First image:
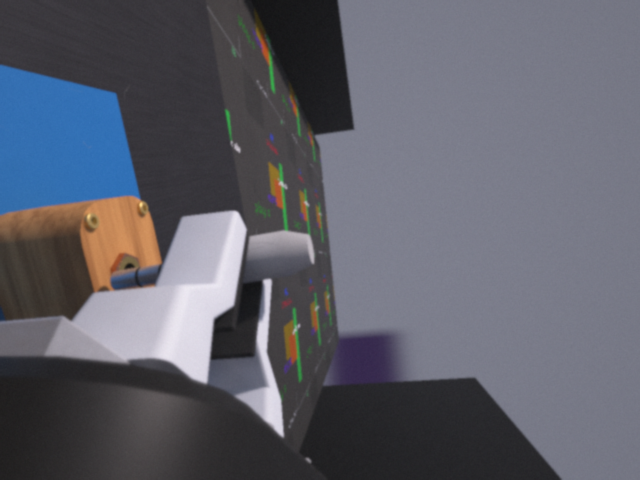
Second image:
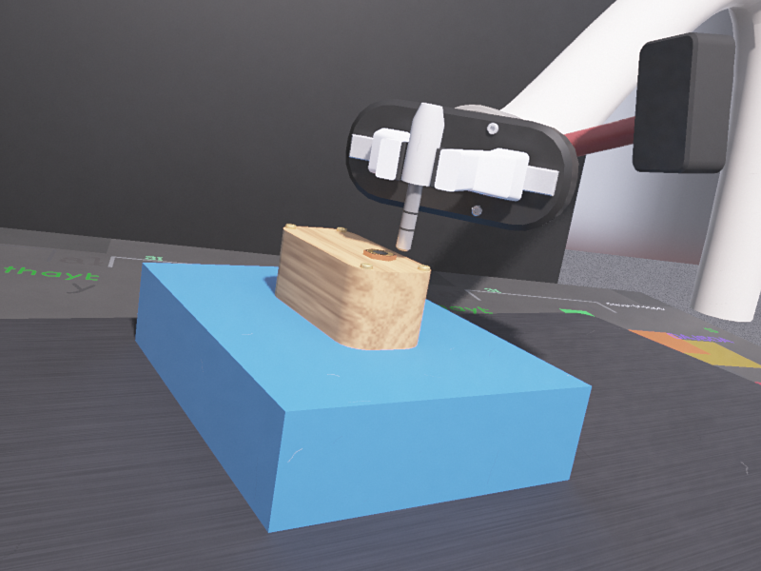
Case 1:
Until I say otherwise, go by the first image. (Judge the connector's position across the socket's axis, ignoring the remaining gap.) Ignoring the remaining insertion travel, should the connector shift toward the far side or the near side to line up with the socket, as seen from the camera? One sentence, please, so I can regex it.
It should shift toward the far side.
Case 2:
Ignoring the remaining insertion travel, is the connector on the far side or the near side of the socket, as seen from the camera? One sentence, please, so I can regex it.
It is on the near side.
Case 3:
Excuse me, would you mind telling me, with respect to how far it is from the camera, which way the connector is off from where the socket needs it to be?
Too near the camera
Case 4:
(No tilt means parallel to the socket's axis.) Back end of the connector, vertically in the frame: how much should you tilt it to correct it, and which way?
4°, down
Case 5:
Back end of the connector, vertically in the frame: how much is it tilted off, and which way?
4°, up
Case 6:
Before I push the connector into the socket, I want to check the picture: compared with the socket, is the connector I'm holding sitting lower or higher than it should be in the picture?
lower
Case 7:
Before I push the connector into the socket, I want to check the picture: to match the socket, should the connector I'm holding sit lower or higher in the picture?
higher
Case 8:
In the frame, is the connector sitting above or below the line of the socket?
Below
